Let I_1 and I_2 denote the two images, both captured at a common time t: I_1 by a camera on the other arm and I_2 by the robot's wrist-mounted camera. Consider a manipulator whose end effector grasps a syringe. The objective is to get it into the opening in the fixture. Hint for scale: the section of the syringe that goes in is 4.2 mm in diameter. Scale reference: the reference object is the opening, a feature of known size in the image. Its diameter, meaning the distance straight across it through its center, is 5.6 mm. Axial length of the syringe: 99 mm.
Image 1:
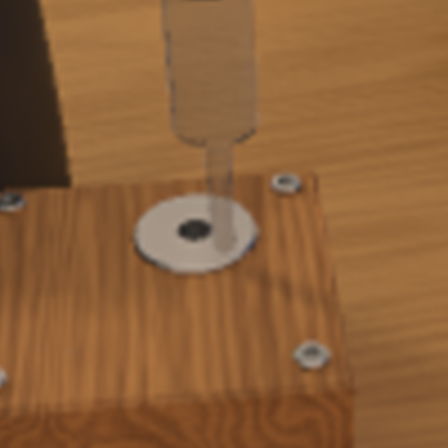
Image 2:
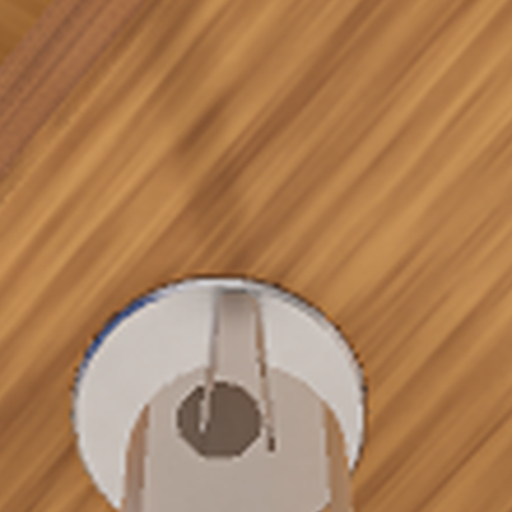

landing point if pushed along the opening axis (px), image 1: (224, 255)
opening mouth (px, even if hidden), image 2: (219, 420)
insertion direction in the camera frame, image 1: [0.02, 0.77, 0.64]
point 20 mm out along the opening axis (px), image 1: (186, 122)
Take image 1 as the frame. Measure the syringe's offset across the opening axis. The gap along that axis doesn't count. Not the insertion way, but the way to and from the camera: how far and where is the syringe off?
7 mm too close to the camera
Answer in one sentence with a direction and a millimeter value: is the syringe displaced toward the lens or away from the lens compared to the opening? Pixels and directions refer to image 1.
It is displaced 7 mm toward the lens.
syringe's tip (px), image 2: (237, 316)
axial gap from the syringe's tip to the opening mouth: 2 mm
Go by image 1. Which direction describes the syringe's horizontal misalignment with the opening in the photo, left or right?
Right
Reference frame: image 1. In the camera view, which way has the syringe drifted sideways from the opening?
To the right
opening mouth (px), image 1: (194, 230)
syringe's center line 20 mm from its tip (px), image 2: (237, 448)
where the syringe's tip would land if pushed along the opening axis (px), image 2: (237, 304)
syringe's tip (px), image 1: (223, 245)
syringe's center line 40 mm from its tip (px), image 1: (208, 9)
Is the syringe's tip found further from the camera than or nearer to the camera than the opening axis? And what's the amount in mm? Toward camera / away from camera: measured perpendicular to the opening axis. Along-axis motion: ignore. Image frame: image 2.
nearer, 8 mm
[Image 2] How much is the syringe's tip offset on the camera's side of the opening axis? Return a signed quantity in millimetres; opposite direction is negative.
8
